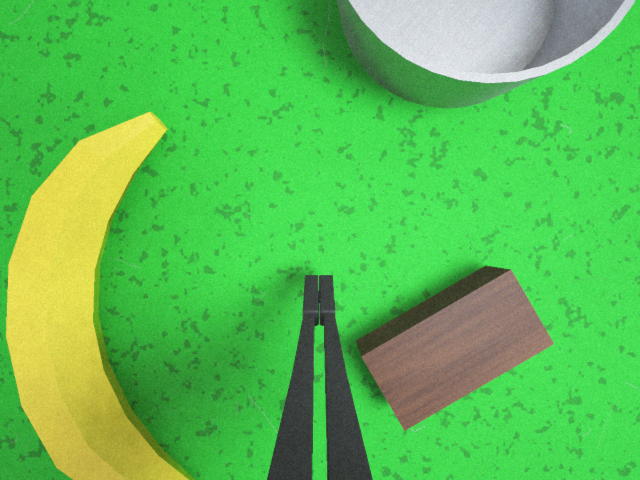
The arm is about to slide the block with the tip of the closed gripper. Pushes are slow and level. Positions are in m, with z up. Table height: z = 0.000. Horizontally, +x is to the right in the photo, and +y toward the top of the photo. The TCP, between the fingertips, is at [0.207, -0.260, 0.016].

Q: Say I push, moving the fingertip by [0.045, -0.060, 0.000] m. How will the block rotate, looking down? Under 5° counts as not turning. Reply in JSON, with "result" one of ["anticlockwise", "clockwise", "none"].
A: {"result": "anticlockwise"}

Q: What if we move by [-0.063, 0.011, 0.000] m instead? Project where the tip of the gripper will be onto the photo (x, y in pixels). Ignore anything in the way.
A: [183, 258]

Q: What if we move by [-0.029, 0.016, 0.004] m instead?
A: [255, 248]
